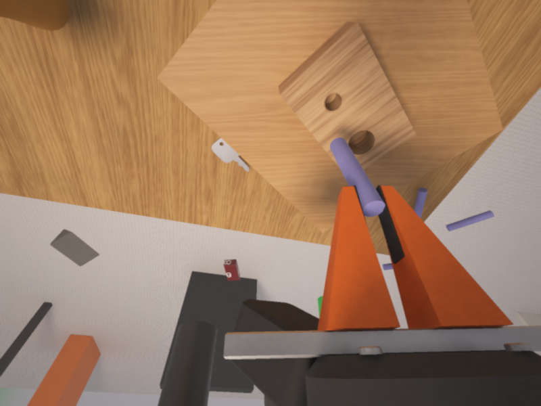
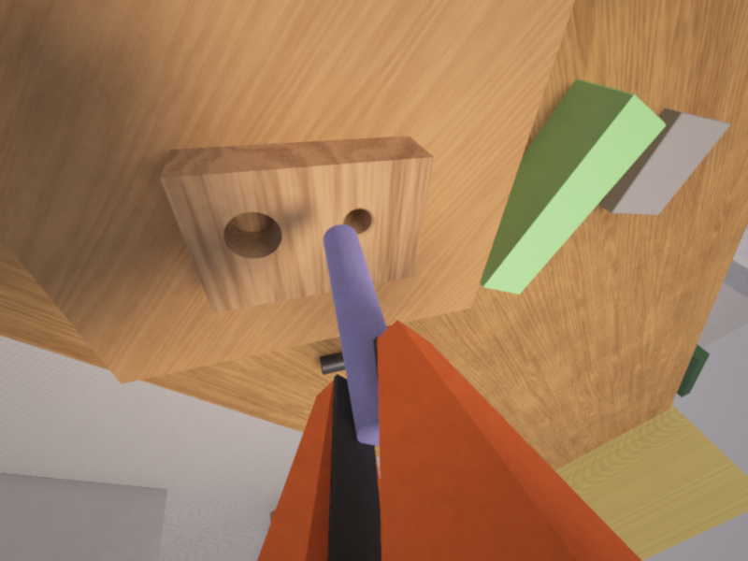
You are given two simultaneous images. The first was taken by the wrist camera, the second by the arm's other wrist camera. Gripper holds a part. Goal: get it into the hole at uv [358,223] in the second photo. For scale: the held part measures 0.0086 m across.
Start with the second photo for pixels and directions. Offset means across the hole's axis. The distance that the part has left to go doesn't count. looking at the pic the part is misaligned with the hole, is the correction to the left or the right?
to the right

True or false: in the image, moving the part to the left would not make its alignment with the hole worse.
False

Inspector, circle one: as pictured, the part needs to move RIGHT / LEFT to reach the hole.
Right

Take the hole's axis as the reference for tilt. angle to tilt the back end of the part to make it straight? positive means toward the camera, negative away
-2.7°

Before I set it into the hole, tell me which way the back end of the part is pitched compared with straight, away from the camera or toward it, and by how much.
Toward the camera by 2.7°

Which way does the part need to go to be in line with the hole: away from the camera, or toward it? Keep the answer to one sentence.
It needs to go away from the camera.

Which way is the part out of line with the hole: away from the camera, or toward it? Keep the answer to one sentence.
It is out of line toward the camera.

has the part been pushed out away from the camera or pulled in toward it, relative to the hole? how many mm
pulled in toward the camera, 13.6 mm

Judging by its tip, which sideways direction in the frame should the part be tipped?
Left
